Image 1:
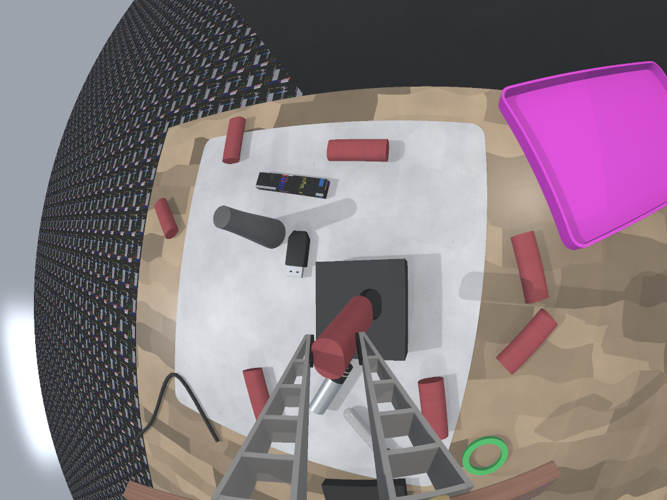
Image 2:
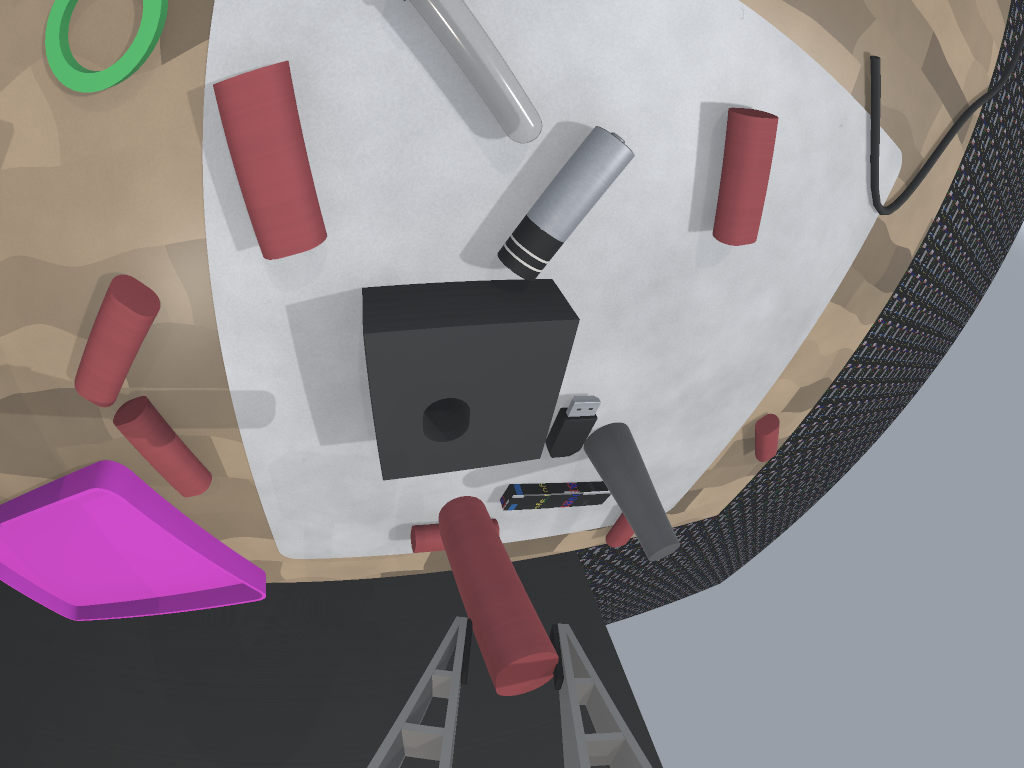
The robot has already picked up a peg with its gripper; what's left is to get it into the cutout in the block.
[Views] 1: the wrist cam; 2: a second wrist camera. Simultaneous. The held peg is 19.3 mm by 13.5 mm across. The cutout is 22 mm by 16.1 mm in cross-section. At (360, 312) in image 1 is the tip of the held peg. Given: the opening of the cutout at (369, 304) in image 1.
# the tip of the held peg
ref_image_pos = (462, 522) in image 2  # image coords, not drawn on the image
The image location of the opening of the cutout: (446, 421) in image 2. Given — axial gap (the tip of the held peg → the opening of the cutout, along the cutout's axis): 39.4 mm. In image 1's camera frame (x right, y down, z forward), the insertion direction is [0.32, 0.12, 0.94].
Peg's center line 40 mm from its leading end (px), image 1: (336, 347)
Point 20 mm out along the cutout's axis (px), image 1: (363, 306)
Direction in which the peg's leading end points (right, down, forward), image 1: [0.34, -0.18, 0.92]
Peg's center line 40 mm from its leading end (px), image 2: (511, 640)
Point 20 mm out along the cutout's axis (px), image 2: (458, 468)
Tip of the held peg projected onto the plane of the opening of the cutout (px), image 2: (438, 419)
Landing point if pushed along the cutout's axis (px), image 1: (374, 306)
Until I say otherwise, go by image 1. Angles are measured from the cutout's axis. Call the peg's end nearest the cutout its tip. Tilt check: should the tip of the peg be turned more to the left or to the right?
left
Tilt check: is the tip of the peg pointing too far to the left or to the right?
right
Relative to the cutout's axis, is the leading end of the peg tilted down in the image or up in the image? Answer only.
Up
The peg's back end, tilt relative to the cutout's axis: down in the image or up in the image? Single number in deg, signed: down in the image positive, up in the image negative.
17
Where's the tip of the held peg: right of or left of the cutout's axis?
Right
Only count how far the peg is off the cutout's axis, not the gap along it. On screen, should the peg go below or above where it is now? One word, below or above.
above
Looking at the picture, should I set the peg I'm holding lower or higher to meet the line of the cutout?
higher
